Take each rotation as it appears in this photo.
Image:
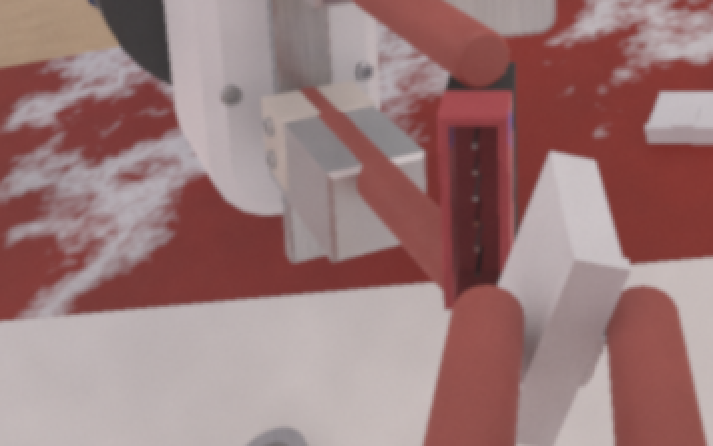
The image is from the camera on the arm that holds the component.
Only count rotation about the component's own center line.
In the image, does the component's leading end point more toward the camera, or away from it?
away
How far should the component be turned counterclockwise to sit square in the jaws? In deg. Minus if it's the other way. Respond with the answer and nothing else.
19
